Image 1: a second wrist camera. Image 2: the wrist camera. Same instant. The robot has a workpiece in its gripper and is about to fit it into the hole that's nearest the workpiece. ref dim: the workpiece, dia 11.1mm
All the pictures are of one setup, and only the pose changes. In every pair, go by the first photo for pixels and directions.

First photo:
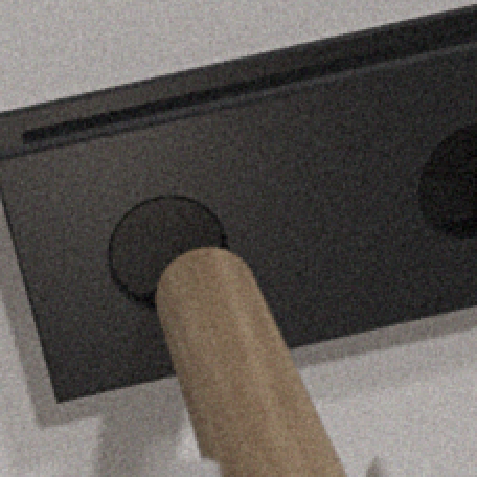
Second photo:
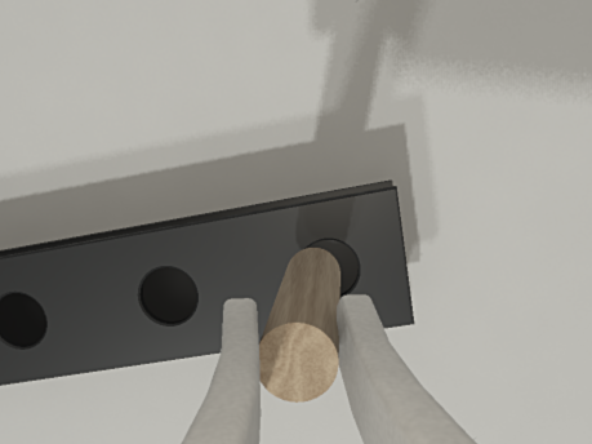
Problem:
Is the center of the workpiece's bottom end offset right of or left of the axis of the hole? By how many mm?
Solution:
2.4 mm right

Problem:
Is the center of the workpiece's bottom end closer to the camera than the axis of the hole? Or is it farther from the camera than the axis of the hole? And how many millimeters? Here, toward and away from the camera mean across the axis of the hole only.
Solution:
2.0 mm farther
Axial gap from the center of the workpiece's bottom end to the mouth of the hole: 10.3 mm

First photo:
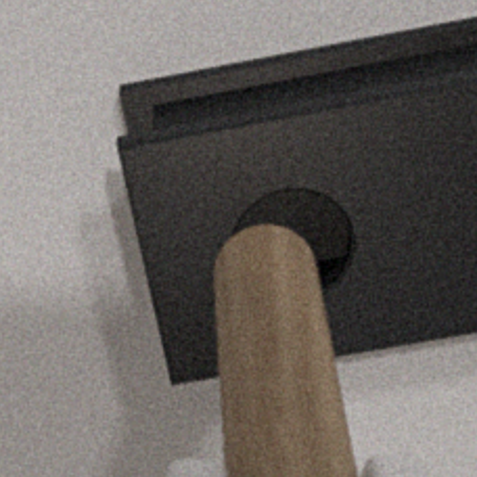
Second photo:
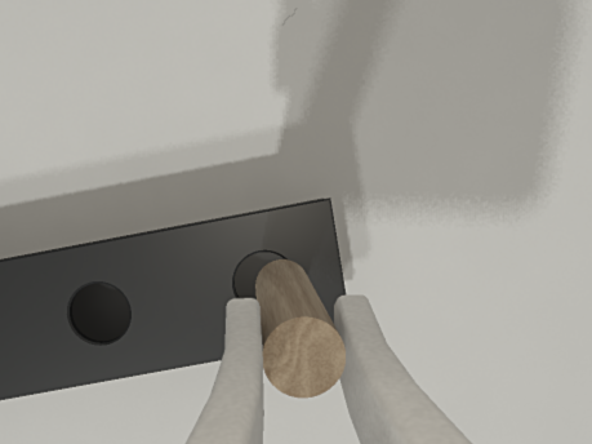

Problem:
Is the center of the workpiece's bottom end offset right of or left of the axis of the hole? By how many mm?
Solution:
3.5 mm left

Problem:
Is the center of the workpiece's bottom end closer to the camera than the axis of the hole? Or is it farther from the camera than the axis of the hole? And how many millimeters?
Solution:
0.6 mm closer
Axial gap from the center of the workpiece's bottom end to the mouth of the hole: 6.3 mm

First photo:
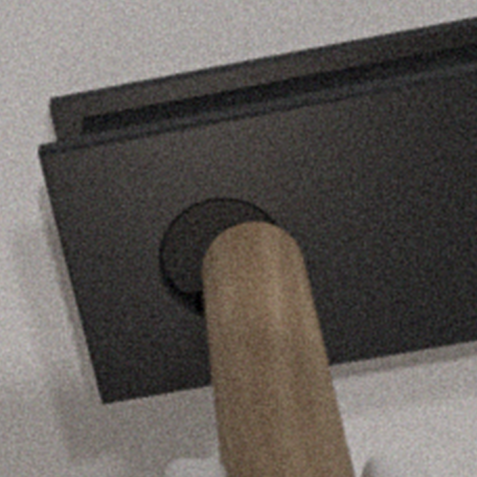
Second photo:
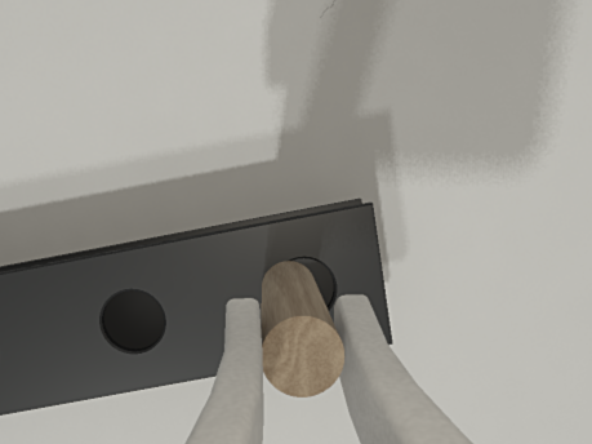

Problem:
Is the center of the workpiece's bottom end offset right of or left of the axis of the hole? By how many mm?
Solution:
3.2 mm right

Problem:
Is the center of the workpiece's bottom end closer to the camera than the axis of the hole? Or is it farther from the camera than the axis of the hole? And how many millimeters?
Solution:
1.0 mm farther
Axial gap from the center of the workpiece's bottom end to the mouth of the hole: 1.2 mm
